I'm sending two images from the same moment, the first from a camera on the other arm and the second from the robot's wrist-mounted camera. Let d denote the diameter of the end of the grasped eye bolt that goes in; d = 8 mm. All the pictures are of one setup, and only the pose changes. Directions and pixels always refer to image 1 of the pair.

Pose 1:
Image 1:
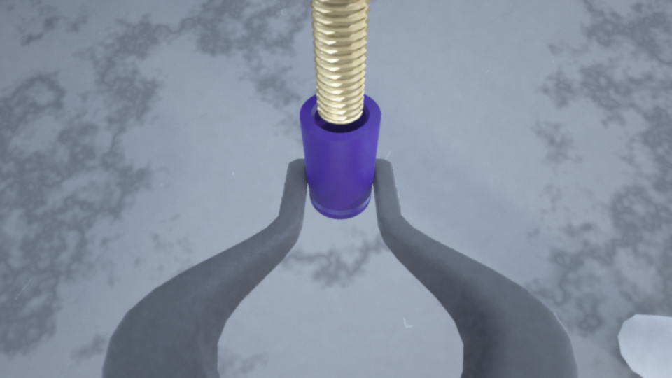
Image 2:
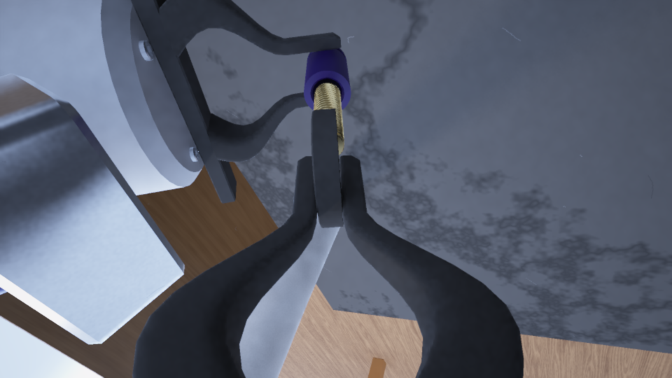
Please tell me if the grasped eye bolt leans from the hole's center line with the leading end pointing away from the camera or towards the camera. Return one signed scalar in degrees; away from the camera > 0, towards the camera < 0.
0
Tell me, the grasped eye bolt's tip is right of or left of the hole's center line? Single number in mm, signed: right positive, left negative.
0.0
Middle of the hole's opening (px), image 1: (340, 113)
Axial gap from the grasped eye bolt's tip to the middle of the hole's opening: 0.6 mm

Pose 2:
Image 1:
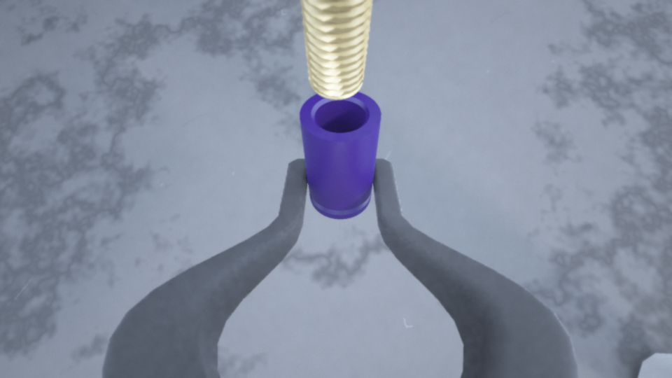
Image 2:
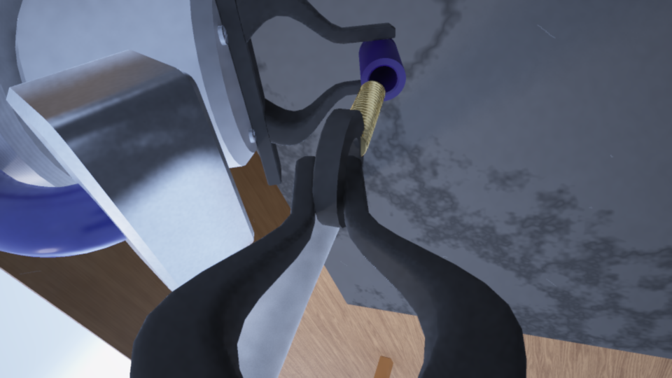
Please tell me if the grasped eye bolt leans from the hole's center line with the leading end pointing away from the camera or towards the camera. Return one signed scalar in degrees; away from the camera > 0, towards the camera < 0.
14
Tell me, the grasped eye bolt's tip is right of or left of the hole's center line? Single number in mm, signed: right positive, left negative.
-0.6
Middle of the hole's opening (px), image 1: (340, 113)
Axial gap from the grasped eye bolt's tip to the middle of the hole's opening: 9.2 mm

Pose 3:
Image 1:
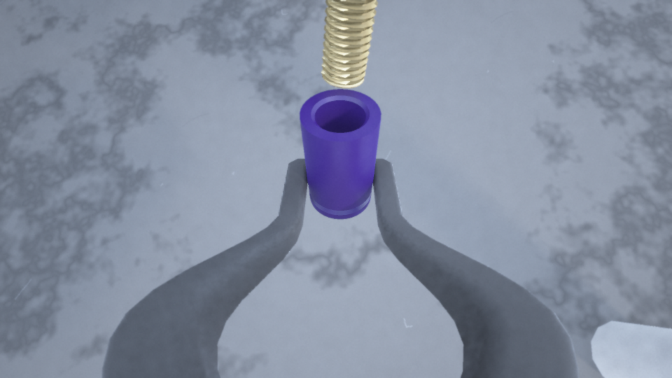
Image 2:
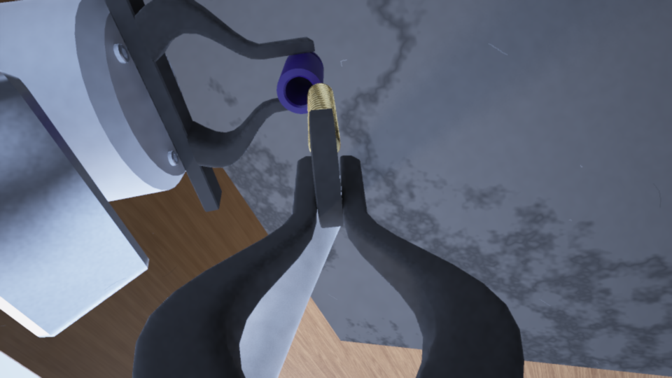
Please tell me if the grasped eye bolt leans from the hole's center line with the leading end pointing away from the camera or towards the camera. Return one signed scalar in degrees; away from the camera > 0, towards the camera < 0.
-2
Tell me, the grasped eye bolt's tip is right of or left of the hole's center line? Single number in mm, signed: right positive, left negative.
0.4
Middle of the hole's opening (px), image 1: (340, 113)
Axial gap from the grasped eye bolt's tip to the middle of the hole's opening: 3.0 mm

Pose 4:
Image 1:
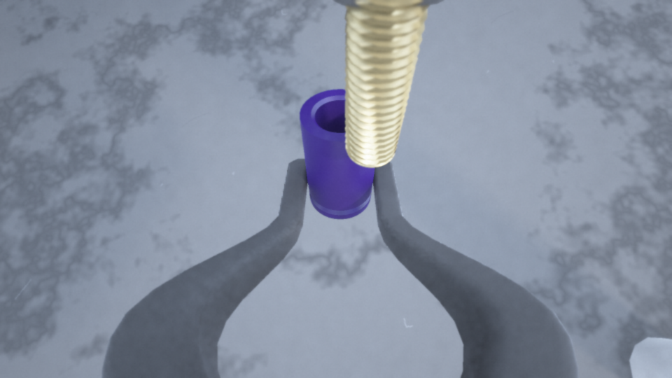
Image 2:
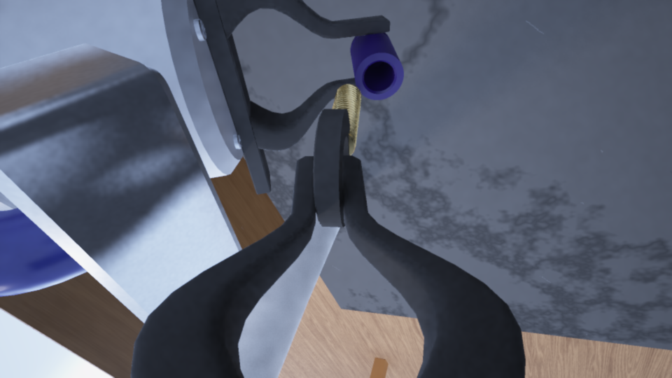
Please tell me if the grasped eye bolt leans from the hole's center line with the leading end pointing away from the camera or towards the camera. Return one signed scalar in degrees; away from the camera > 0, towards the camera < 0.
8
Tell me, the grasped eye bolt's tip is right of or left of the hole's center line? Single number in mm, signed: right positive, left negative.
5.3
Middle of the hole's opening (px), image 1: (340, 113)
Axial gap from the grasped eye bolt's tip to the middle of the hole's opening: 0.7 mm

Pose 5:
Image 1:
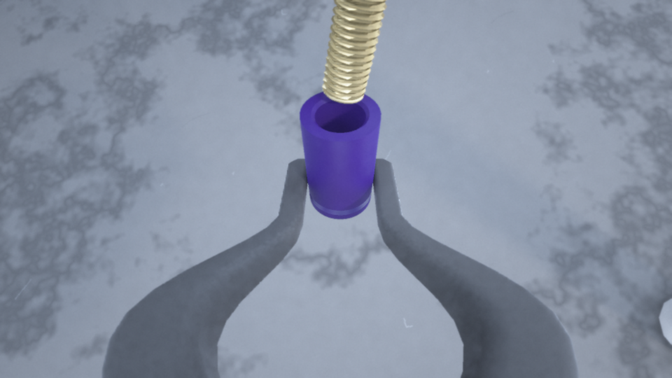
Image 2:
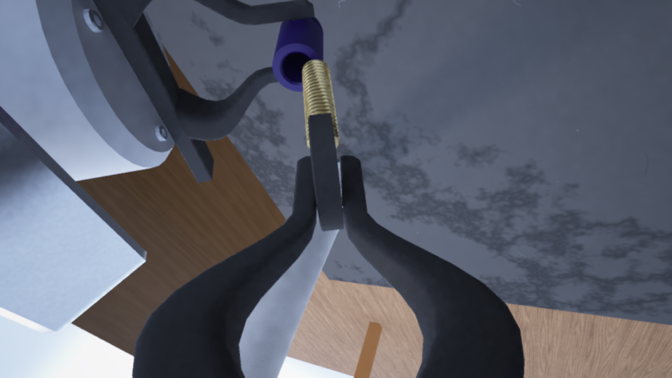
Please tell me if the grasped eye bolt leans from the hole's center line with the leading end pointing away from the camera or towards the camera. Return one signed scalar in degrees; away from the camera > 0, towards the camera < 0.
-4
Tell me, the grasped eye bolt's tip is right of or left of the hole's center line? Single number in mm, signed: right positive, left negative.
0.5
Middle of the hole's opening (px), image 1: (340, 113)
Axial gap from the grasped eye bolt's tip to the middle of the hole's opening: 0.8 mm
